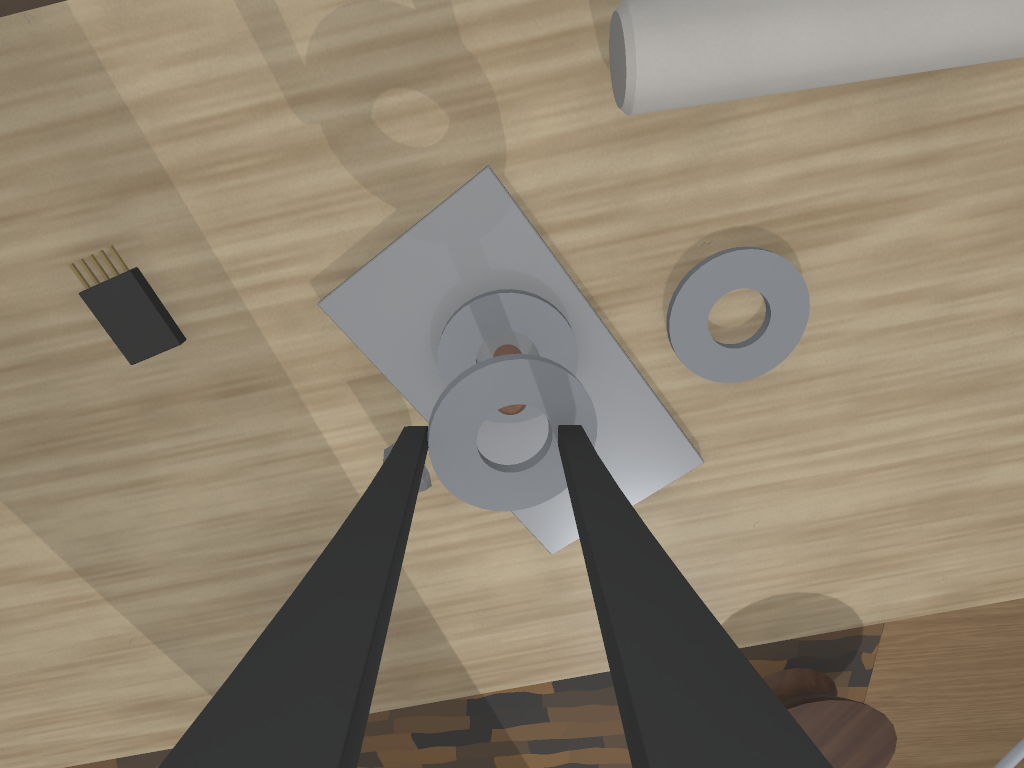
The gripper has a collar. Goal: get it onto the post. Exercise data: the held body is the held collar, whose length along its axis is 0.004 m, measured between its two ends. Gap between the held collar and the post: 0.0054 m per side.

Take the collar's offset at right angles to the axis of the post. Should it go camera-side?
Yes.

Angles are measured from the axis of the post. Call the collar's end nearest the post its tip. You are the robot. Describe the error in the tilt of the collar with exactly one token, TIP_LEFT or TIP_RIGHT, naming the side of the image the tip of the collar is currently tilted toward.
TIP_LEFT

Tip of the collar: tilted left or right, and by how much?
Left by 10°
